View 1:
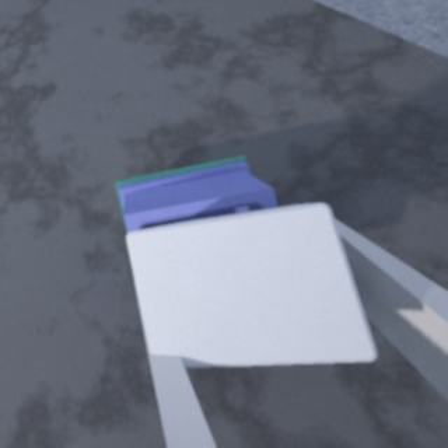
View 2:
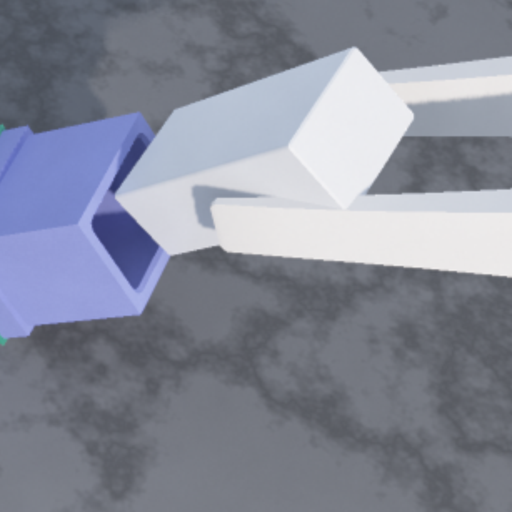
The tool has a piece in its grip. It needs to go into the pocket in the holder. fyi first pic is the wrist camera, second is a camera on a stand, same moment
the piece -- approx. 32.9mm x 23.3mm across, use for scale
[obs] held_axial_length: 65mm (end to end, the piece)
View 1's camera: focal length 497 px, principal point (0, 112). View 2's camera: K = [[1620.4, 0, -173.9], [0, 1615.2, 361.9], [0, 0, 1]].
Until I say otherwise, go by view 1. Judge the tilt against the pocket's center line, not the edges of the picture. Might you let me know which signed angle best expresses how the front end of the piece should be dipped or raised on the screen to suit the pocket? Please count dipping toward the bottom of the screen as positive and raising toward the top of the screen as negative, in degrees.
-10°
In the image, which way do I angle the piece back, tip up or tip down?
Tip up
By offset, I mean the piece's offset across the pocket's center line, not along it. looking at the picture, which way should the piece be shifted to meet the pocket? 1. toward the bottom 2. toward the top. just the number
1
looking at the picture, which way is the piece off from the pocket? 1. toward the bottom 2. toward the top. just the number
2
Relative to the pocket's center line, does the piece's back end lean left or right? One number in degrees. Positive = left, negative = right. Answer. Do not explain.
+13
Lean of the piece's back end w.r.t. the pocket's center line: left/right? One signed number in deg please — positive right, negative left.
-13
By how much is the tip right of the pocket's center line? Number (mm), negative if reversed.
+9.1
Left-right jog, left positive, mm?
9.1 mm
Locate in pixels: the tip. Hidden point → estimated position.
(248, 255)
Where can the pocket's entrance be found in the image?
(209, 256)
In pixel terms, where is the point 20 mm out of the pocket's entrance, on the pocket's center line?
(221, 279)
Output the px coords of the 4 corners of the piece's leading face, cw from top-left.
(180, 224), (300, 205), (326, 291), (198, 302)
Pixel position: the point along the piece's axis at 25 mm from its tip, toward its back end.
(245, 264)
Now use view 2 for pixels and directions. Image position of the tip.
(172, 182)
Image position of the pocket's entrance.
(140, 212)
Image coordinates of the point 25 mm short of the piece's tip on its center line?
(235, 164)
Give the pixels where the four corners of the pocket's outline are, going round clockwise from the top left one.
(141, 133), (185, 201), (138, 292), (91, 224)
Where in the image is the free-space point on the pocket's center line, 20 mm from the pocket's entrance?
(205, 202)
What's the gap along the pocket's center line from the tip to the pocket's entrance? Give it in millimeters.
6.5 mm
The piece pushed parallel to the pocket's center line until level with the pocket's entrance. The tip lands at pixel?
(152, 185)
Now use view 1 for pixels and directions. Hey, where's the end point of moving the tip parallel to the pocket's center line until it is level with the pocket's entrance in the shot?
(243, 249)
